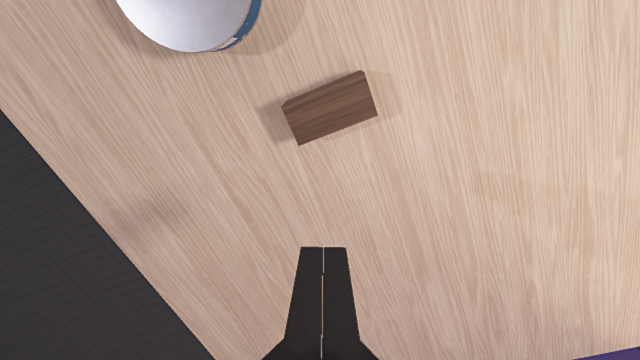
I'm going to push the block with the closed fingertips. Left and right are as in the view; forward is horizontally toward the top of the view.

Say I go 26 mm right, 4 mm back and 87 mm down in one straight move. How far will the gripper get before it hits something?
All the way
